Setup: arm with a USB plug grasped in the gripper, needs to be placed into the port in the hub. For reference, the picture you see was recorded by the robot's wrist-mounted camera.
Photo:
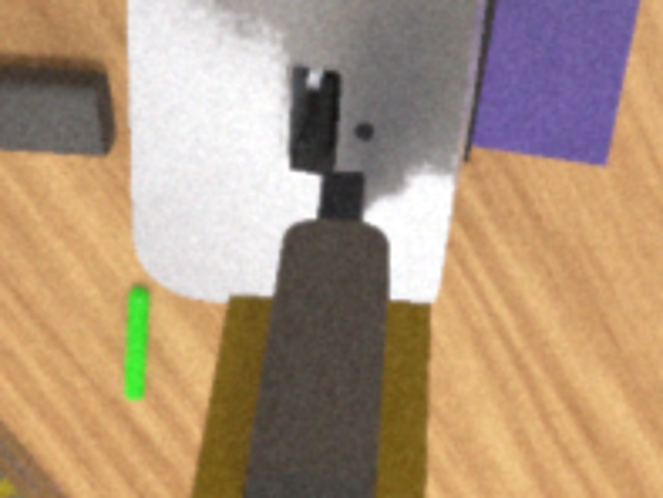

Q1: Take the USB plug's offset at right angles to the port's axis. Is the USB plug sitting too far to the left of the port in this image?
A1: No

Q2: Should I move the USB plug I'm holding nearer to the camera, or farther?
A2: I should move it nearer.

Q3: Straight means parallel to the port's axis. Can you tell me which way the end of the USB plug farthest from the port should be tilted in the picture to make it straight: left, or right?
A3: Left

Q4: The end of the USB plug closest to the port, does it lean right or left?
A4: It leans left.

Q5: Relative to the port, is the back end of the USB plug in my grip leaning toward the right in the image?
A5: Yes

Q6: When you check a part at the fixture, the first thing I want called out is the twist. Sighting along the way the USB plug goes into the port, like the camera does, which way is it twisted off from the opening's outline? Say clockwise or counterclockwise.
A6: counterclockwise
